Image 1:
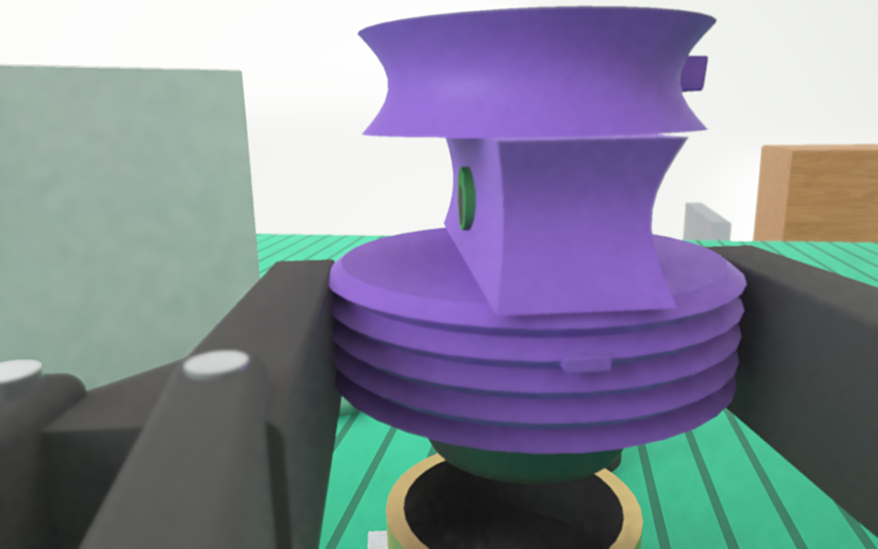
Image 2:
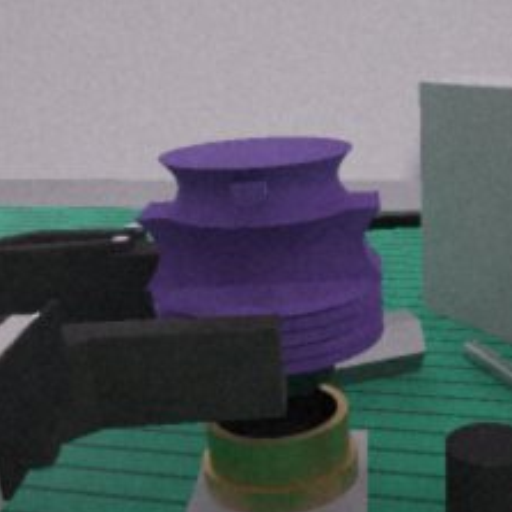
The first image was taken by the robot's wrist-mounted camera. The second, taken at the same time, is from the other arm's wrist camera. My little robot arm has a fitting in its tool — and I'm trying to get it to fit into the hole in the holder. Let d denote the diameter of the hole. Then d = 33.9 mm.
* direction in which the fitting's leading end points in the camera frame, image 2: [0.05, 0.92, 0.40]
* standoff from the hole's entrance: 11.2 mm
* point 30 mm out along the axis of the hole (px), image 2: [266, 305]
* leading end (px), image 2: [277, 374]
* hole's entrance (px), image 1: [511, 502]
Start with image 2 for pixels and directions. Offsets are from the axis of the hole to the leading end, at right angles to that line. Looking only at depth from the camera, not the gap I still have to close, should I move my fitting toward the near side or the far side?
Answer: Toward the far side.
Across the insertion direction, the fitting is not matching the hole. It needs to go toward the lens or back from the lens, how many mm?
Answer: Back from the lens, 2.3 mm.
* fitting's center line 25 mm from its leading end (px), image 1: [526, 275]
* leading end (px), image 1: [524, 432]
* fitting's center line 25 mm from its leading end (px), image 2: [268, 285]
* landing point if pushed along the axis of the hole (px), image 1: [523, 496]
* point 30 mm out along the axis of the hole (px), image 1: [513, 319]
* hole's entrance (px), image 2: [276, 409]
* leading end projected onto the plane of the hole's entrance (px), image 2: [280, 412]
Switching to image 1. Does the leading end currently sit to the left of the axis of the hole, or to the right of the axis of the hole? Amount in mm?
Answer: 1.8 mm right
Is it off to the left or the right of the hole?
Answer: right
